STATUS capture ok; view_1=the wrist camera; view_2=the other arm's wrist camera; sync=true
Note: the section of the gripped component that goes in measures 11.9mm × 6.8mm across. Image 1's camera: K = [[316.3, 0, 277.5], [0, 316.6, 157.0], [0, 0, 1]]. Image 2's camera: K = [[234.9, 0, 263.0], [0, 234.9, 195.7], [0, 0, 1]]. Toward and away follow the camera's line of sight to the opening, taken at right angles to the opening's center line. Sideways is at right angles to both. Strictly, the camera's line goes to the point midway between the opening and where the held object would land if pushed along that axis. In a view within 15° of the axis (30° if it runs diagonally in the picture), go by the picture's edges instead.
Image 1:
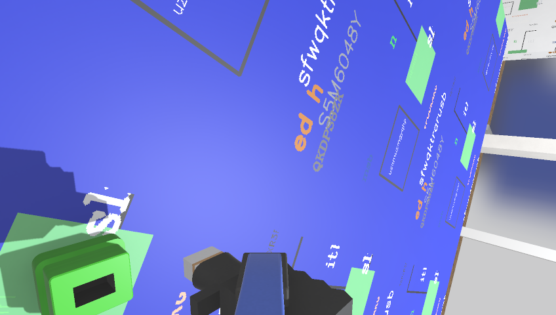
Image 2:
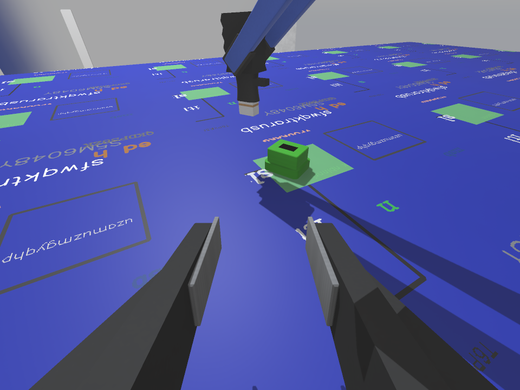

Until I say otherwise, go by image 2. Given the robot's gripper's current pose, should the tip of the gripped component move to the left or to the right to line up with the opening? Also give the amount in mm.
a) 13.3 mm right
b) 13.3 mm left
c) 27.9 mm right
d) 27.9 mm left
c
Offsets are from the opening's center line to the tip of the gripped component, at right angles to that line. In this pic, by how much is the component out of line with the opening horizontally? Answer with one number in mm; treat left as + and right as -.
+27.9 mm
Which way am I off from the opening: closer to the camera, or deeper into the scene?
Deeper into the scene.
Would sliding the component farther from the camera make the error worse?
Yes
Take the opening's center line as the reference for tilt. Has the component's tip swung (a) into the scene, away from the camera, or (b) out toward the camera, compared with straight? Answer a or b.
b
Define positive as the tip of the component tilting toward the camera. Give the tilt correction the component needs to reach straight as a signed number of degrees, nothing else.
-1.6
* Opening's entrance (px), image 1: [95, 289]
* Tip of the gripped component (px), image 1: [197, 260]
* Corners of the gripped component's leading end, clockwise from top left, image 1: [183, 257], [210, 246], [211, 262], [184, 275]
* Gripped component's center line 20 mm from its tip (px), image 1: [234, 283]
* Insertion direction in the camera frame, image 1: [-0.71, -0.14, 0.69]
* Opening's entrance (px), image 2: [288, 147]
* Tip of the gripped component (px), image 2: [249, 113]
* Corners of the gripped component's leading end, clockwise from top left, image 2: [239, 114], [245, 111], [258, 113], [253, 116]
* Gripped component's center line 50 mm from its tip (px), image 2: [243, 24]
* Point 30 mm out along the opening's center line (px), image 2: [291, 104]
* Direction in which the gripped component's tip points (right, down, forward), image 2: [0.03, 0.80, 0.59]
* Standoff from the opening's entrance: 21.5 mm
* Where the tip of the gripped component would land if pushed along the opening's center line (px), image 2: [250, 142]
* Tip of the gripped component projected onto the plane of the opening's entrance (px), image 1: [169, 240]
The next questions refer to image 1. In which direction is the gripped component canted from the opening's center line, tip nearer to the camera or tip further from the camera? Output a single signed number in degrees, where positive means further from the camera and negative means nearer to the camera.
-1.6
